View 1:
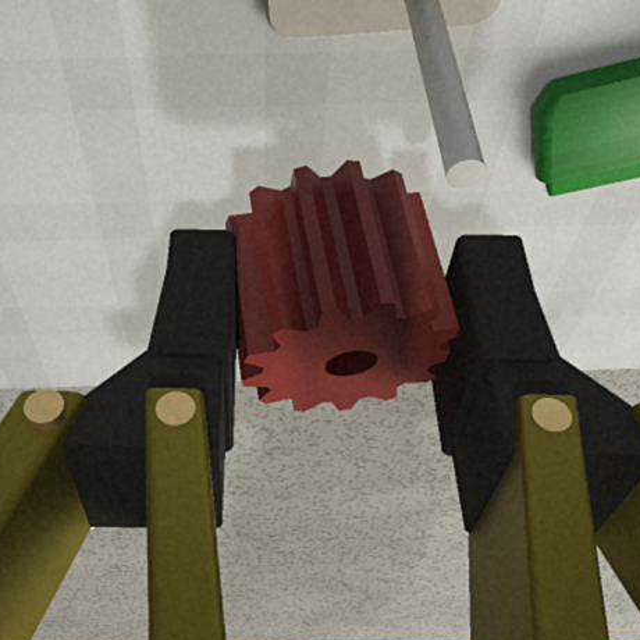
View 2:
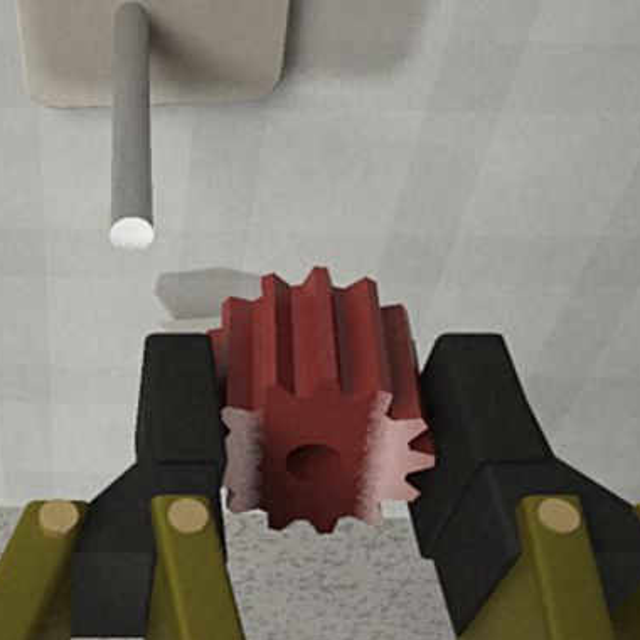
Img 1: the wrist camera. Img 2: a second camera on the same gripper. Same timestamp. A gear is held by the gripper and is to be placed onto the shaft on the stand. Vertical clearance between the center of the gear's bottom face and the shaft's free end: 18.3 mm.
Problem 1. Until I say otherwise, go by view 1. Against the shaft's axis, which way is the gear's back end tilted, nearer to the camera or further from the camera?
Further
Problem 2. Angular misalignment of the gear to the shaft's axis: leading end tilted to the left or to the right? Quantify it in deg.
4 deg left
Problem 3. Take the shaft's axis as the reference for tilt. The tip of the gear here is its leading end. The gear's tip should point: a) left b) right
b
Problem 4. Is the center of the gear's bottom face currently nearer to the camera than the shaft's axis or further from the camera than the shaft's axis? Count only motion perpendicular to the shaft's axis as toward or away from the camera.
Nearer
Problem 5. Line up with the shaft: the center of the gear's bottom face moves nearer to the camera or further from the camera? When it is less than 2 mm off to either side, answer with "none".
Further
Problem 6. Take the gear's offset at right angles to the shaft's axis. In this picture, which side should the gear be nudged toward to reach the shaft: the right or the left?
It should be nudged toward the right.
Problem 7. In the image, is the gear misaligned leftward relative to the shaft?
Yes
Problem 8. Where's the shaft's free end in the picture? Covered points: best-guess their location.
(466, 174)
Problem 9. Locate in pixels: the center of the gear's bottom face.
(322, 229)
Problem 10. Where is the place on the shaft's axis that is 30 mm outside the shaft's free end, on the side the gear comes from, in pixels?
(501, 311)
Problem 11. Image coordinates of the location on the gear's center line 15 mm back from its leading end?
(340, 311)
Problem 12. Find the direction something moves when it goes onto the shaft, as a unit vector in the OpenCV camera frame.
[-0.04, -0.82, 0.57]
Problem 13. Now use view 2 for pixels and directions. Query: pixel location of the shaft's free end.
(131, 234)
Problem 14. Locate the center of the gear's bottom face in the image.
(306, 349)
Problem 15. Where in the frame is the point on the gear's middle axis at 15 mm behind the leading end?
(310, 417)
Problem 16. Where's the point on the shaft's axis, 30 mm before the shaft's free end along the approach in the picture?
(132, 370)
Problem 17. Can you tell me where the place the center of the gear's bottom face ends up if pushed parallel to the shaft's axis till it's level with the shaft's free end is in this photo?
(294, 270)
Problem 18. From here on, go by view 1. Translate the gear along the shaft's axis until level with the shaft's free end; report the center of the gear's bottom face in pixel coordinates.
(314, 148)
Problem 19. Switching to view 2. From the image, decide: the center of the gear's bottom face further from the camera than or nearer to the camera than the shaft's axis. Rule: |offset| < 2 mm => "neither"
Further
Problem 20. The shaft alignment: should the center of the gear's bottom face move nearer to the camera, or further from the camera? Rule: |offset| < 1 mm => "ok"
Nearer
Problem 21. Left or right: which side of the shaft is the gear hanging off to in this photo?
right
